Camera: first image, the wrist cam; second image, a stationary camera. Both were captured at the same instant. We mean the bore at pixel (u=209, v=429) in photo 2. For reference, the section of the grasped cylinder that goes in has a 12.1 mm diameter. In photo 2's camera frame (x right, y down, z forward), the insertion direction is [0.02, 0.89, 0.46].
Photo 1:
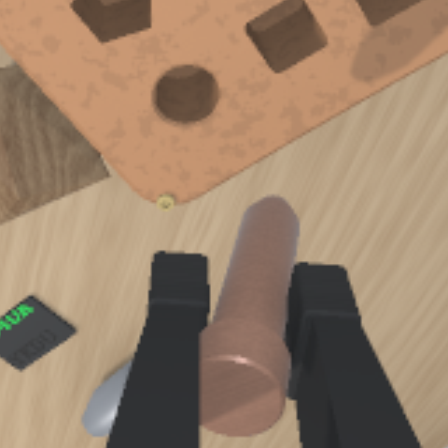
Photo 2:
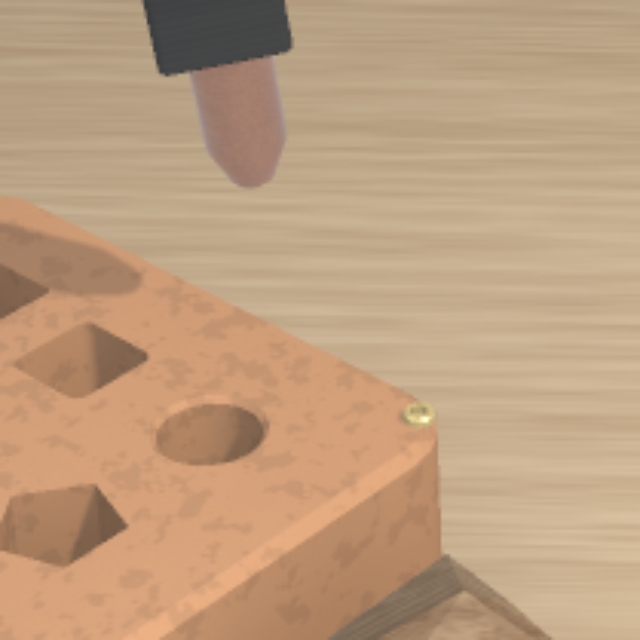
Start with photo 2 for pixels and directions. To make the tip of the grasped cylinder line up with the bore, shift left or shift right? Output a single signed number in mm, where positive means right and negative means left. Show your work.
Tip at [252, 169], bore at [209, 429]
Gap along the axis ≈ 33.2 mm
Pushed straight in, it lands at [265, 358]
Its miss has a component of 60.9 px right
Scale that way ≈ 6.76 px/mm
Offset = 60.9 / 6.76 = 9.0 mm
Final answer: -9.0
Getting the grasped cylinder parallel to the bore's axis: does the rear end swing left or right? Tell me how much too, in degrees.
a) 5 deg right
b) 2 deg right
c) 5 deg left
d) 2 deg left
a
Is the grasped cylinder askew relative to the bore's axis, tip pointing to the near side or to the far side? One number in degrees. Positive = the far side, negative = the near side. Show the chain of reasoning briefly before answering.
If it were straight, the grasped cylinder would be seen about 60° from end-on
It's seen about 43° from end-on
Its rear end leans 60 - 43 = 17° to the near side, so its tip points to the far side
Final answer: 17
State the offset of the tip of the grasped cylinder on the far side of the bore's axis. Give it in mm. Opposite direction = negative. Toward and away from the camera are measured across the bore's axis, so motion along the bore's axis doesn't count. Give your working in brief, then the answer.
Photo 2: tip at [252, 169], bore at [209, 429]
Photo 1: tip at [273, 210], bore at [187, 96]
Let g be the gap along the axis, d the offset away from photo 2's camera, and s the offset to the right in photo 2
s ≈ 9.0 mm
In photo 2 it looks 36.9 mm out along the axis: 0.82 g + 0.58 d - 0.01 s = 36.9
In photo 1 it looks 13.9 mm across the axis (right is positive): 0.96 d - 0.28 s = 13.9
Solving: g = 33.0 mm, d = 17.1 mm
Final answer: 17.1
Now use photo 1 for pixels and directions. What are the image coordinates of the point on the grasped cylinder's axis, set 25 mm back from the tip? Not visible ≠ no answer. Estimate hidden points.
[260, 271]
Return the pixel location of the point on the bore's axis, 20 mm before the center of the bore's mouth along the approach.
[194, 136]
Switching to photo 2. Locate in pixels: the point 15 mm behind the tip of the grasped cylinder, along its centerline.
[237, 99]
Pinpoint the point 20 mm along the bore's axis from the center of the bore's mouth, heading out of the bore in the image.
[200, 314]
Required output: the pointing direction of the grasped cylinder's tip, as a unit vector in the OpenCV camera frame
[0.07, 0.71, 0.70]
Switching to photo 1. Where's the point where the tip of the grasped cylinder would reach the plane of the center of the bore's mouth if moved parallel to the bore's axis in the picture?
[250, 135]
